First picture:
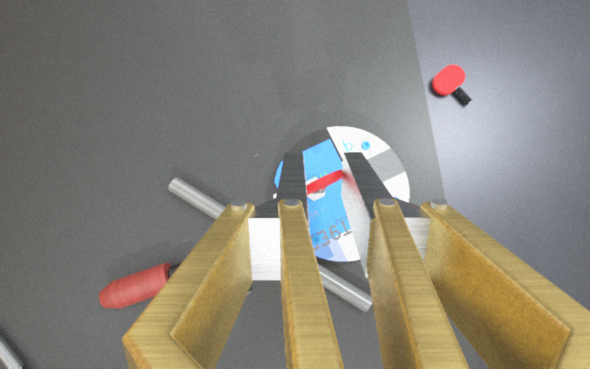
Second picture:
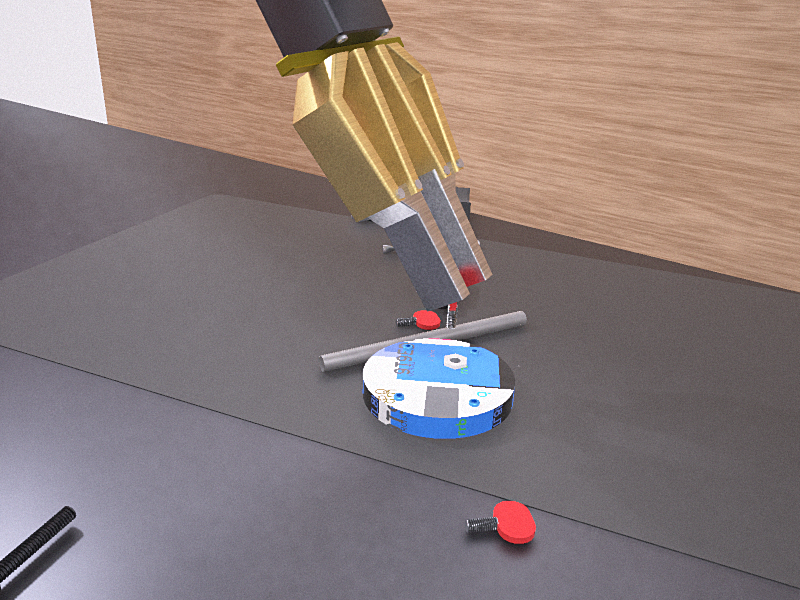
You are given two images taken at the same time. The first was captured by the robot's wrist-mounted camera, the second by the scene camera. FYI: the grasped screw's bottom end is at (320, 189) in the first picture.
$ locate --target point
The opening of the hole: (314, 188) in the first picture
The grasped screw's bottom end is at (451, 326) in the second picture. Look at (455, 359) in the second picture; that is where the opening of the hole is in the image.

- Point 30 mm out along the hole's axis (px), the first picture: (316, 180)
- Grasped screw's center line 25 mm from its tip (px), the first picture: (324, 179)
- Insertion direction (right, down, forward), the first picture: [0.01, 0.15, 0.99]
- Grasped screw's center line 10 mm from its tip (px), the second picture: (452, 308)
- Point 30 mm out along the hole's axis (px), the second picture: (459, 306)
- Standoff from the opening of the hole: 19.0 mm
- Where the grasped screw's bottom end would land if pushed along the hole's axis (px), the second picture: (449, 360)
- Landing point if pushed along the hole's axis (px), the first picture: (318, 193)
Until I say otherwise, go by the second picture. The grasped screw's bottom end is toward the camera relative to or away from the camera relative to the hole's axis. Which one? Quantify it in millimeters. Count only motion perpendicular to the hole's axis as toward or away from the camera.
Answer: Toward, 0.7 mm
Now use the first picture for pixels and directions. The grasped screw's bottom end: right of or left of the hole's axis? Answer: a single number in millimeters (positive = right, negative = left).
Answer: 2.0
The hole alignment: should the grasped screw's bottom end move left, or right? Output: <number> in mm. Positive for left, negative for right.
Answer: 2.0
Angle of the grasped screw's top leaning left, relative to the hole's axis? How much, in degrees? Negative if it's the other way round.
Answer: -1
